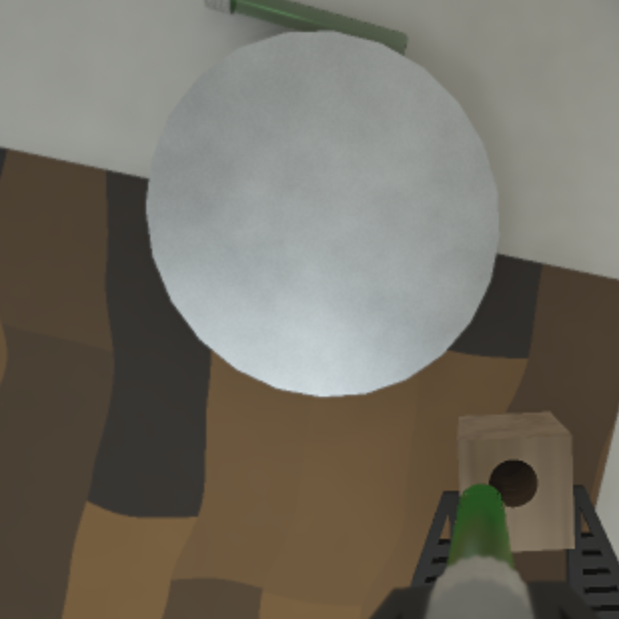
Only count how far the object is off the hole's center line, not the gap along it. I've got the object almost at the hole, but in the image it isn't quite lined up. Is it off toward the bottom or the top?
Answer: bottom

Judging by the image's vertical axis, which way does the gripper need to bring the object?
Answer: Up

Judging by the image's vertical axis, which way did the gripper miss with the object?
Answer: Down

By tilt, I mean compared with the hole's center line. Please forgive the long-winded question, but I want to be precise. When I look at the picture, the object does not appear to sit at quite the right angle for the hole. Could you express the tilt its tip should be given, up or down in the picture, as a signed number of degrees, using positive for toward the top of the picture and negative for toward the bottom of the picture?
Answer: +4°

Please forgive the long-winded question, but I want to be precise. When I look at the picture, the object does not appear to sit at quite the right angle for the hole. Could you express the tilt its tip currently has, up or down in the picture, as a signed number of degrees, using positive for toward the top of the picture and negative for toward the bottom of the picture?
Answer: -4°

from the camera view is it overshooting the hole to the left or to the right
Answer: to the left

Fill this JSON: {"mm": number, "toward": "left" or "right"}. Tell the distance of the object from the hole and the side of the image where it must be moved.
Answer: {"mm": 7, "toward": "right"}
